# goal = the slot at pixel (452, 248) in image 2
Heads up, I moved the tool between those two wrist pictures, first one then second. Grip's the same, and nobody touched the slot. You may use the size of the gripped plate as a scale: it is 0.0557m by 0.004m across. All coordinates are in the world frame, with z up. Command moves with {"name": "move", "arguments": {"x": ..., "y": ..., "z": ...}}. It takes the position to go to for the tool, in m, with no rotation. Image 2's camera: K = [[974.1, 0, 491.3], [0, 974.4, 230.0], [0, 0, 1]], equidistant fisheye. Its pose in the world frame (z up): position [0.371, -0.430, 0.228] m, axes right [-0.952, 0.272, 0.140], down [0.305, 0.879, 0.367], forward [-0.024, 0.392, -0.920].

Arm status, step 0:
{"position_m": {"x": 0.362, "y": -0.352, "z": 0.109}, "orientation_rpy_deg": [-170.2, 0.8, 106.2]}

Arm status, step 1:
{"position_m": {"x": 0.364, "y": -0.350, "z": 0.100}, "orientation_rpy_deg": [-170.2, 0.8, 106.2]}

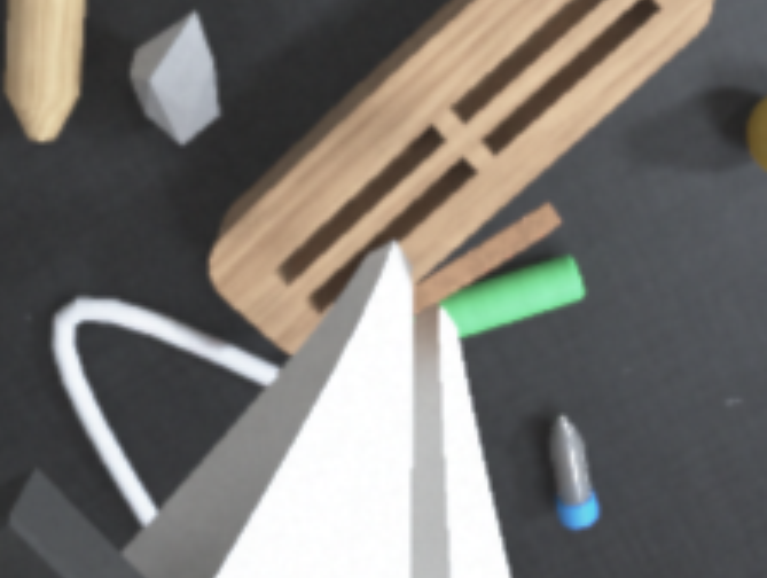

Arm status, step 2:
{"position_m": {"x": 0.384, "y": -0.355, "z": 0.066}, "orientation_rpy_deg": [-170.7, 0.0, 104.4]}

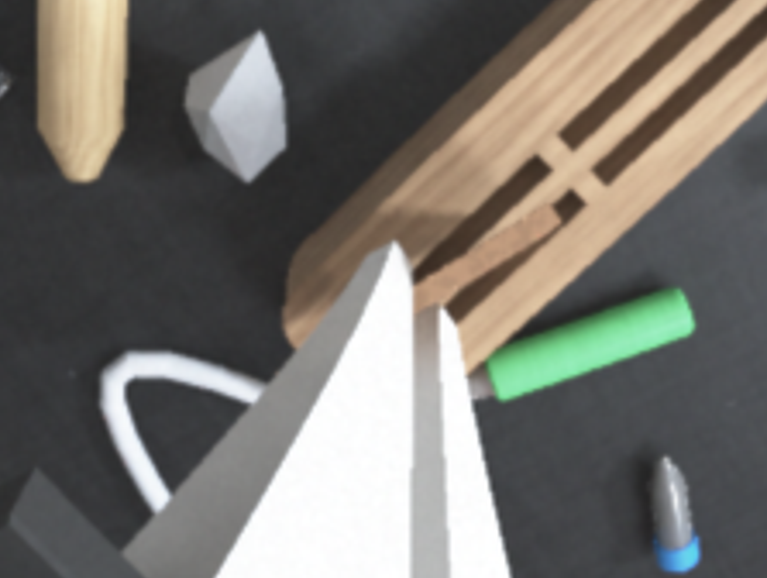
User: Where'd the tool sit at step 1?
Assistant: {"x": 0.364, "y": -0.350, "z": 0.100}

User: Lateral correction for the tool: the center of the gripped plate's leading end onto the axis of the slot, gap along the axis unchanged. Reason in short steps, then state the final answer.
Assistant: Now at {"x": 0.384, "y": -0.355, "z": 0.066}
Move by {"x": -0.007, "y": -0.004, "z": 0.000}
x: 0.384 - 0.007 = 0.377
y: -0.355 - 0.004 = -0.359
z: 0.066 + 0.000 = 0.066
=> {"name": "move", "arguments": {"x": 0.377, "y": -0.359, "z": 0.066}}
